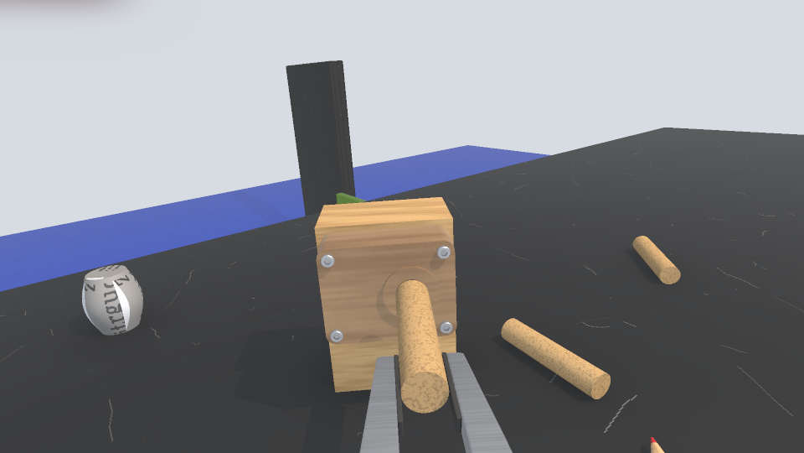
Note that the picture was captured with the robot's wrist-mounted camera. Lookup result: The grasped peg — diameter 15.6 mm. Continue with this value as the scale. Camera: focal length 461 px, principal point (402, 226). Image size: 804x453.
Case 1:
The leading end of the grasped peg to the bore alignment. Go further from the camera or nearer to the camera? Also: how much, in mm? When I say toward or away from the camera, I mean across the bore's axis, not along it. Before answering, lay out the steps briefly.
Tip at (412, 295), bore at (411, 294)
Gap along the axis ≈ 8.0 mm
Pushed straight in, it lands at (410, 287)
Its miss has a component of 6.5 px nearer to the camera
Scale that way ≈ 1.85 px/mm
Offset = 6.5 / 1.85 = 3.5 mm
Answer: further, 3.5 mm
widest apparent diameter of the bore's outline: 32 px
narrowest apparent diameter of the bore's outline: 29 px
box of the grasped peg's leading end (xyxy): [395, 280, 428, 310]
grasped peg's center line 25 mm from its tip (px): (415, 321)
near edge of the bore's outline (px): (409, 279)
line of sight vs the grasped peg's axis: 26 degrees
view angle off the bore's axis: 27 degrees
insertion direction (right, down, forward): [-0.05, -0.32, 0.95]
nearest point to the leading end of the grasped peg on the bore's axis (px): (412, 301)
